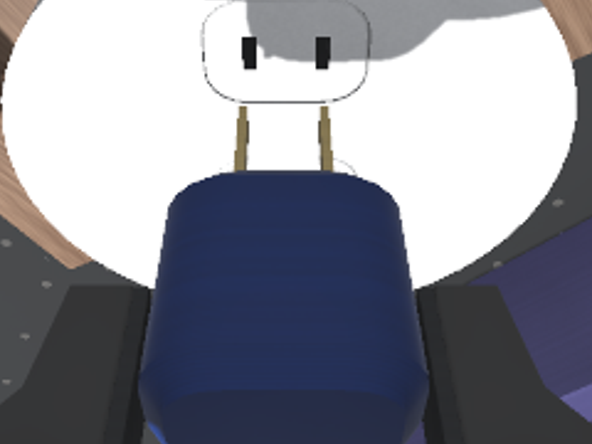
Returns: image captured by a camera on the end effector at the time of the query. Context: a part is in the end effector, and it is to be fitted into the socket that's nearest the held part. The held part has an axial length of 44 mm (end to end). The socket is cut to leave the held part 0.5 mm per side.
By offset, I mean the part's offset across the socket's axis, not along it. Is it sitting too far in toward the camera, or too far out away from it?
Too far out away from it
